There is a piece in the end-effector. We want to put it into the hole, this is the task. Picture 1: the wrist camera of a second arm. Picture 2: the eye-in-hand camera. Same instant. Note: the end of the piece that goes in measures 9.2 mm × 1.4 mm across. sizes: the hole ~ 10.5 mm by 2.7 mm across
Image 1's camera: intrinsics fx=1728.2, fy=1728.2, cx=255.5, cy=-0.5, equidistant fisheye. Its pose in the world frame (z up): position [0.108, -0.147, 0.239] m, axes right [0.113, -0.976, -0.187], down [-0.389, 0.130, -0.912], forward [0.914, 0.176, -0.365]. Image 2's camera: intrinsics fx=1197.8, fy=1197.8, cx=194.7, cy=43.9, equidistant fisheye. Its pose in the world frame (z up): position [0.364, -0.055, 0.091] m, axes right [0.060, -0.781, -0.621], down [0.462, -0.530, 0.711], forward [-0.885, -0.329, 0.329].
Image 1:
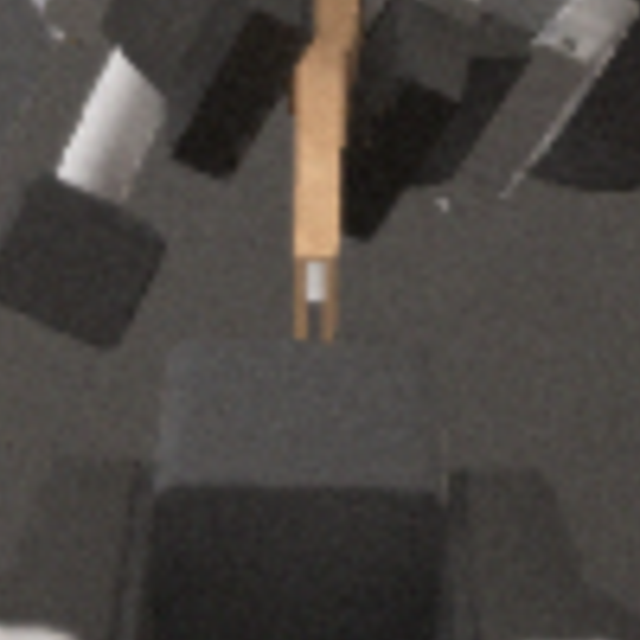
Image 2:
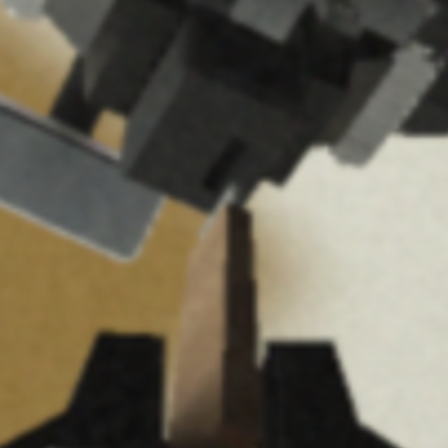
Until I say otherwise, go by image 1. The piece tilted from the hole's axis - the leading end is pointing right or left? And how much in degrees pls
Left, 0.2°
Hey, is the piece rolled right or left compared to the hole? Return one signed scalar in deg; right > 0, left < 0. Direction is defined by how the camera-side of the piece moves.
0.0
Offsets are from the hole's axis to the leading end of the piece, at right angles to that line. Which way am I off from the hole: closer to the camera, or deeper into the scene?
Deeper into the scene.
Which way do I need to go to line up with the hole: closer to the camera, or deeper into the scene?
Closer to the camera.
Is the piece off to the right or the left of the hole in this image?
The left
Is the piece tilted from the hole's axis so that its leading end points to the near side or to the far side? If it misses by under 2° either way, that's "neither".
neither
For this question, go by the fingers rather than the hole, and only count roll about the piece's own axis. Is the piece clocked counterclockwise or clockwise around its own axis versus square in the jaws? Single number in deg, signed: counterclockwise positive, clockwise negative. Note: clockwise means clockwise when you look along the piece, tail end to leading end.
-26.0
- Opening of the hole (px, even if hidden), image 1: (344, 432)
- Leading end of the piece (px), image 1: (314, 339)
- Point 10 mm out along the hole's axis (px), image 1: (344, 350)
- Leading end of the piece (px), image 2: (221, 209)
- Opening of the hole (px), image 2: (224, 165)
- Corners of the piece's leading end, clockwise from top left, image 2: (232, 184), (241, 188), (210, 233), (201, 229)
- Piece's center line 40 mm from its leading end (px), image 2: (212, 437)
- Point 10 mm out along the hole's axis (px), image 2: (222, 207)
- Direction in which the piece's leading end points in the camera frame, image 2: [0.04, -0.50, 0.87]
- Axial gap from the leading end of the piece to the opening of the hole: 17.4 mm
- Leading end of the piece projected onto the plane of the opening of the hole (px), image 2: (224, 134)
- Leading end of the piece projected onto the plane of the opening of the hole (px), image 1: (311, 475)
